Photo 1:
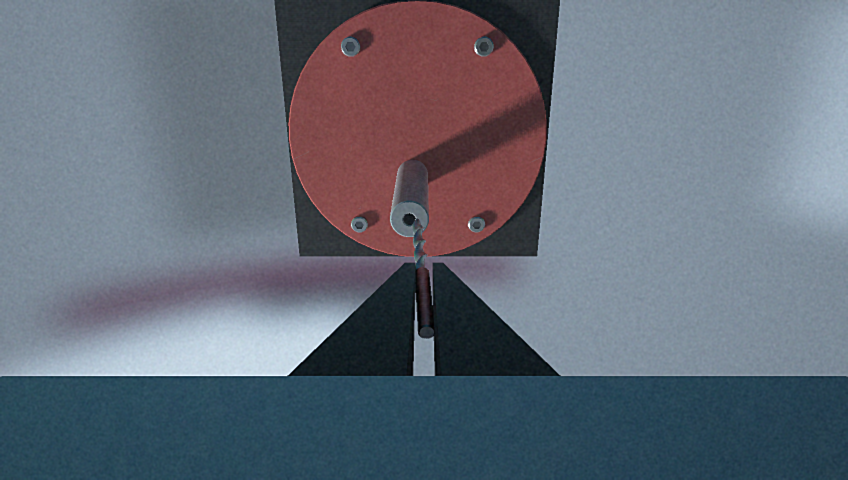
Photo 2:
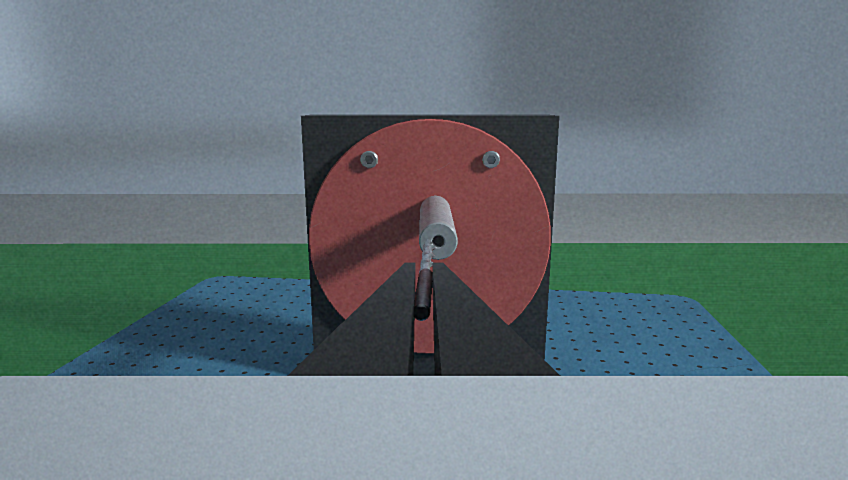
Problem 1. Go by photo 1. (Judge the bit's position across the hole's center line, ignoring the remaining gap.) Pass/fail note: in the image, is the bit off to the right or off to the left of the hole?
Off to the right
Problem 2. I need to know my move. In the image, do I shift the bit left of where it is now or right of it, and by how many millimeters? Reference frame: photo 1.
Left of it, 2.6 mm
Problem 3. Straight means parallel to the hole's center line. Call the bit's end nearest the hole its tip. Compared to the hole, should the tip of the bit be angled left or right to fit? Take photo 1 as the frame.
Right.
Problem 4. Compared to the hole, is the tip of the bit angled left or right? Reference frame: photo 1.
Left.
